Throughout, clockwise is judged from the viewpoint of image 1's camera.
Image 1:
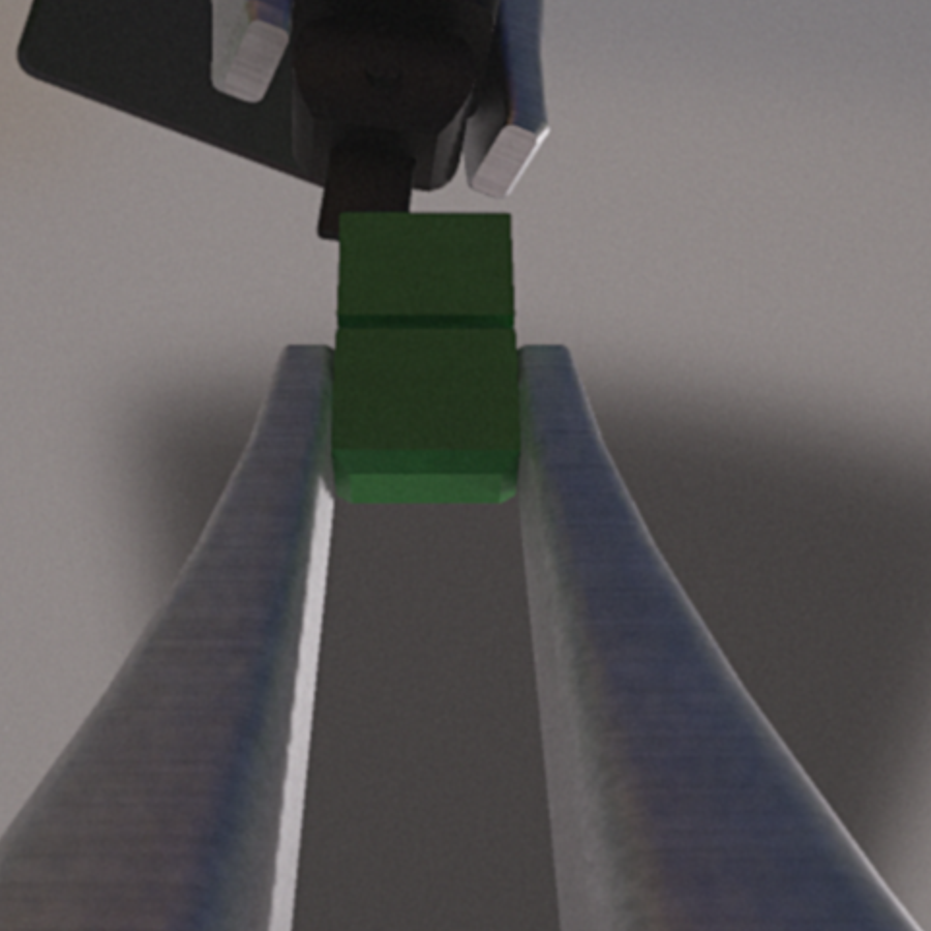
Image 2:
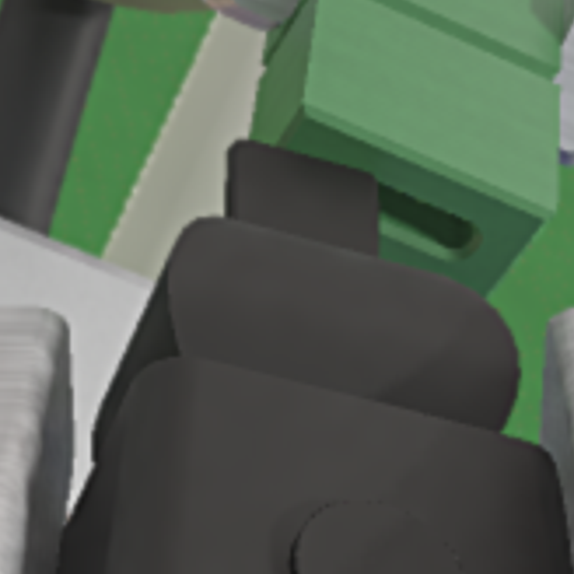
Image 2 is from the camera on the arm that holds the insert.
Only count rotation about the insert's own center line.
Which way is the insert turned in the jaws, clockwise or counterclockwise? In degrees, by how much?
Counterclockwise, 20°

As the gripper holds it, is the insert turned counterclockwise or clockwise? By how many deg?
Counterclockwise, 20°
